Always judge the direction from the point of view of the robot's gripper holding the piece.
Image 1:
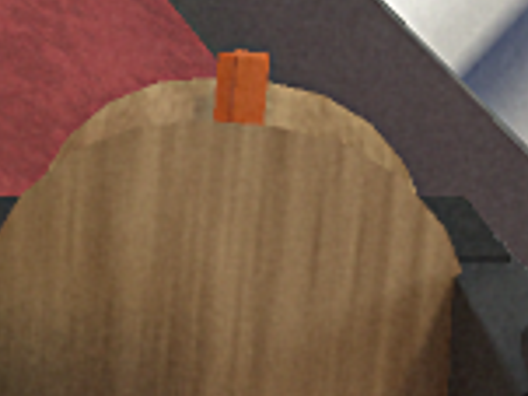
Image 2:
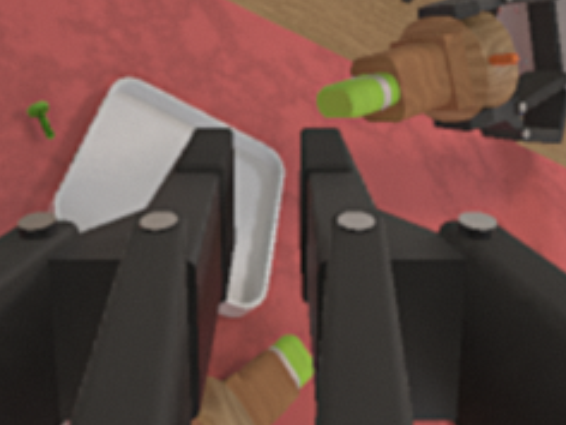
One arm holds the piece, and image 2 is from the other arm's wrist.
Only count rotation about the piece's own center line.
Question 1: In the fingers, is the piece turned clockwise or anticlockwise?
clockwise
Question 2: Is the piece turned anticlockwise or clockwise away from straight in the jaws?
clockwise
